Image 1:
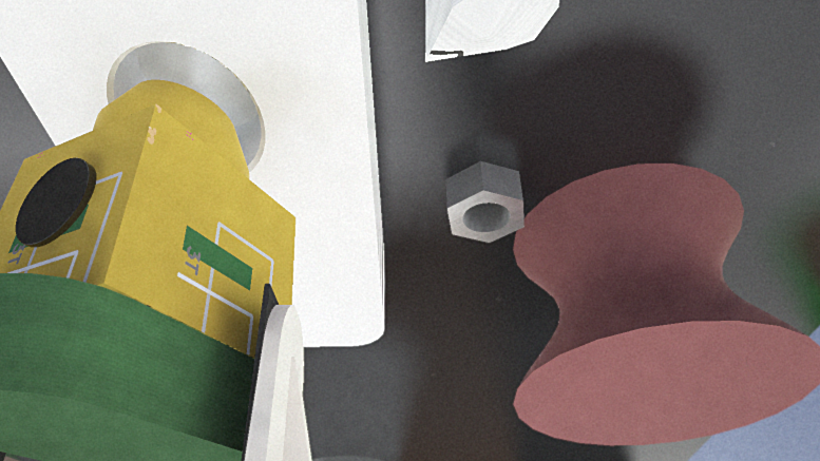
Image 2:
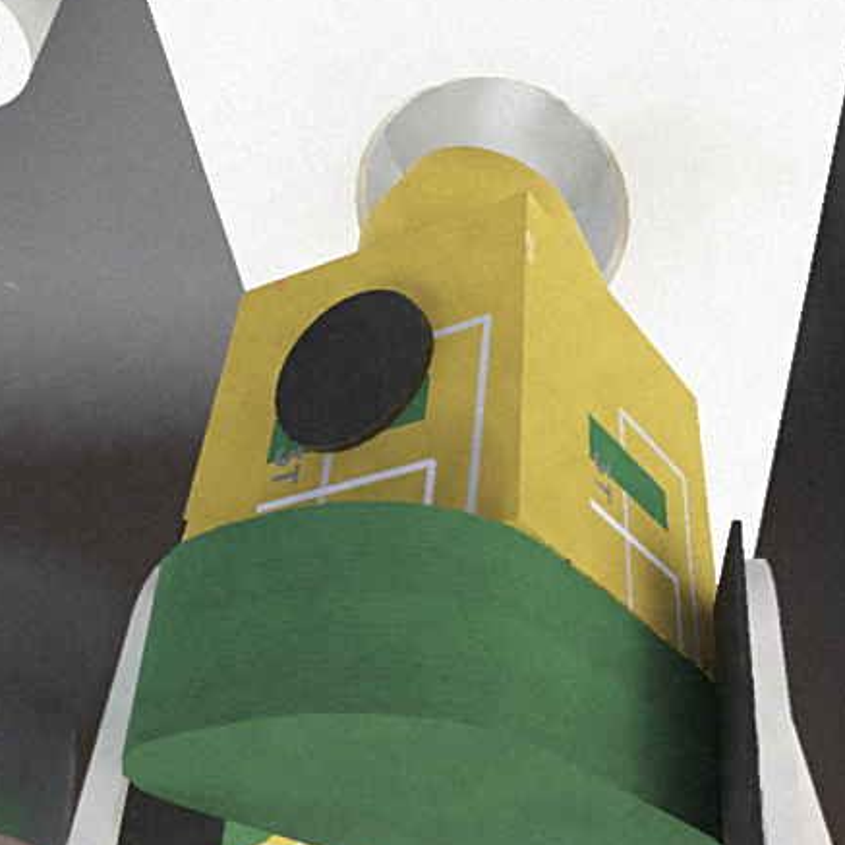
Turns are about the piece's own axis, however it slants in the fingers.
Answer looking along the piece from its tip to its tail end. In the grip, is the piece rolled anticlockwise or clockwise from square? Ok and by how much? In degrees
27° clockwise
